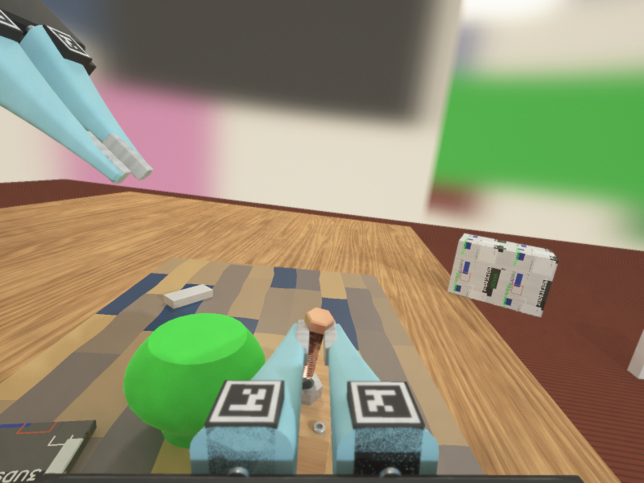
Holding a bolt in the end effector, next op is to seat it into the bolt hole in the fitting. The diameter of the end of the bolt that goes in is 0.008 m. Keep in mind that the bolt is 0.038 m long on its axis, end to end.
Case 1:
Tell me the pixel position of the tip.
(306, 373)

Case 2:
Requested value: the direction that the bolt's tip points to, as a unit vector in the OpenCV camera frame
[-0.20, 0.90, 0.39]

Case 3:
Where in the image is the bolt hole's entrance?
(304, 382)

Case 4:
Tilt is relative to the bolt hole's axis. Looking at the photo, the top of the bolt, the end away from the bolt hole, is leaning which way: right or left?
right

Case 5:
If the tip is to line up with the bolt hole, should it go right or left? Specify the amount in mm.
0 mm

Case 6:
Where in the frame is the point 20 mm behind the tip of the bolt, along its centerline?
(313, 344)

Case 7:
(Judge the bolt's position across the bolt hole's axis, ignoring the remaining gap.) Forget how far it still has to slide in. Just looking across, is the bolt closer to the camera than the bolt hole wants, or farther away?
farther away

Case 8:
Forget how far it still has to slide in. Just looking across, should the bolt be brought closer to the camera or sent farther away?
closer

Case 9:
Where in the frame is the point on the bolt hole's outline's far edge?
(305, 377)

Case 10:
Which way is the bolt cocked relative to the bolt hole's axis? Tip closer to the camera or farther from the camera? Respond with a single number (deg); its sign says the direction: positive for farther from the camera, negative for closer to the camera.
8

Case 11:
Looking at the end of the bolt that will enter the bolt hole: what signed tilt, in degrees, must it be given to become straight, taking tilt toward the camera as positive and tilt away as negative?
8°

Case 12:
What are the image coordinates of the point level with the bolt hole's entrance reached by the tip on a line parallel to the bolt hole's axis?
(305, 378)

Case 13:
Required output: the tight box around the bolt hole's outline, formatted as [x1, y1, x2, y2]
[296, 377, 312, 387]

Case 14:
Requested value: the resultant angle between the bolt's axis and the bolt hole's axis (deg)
10
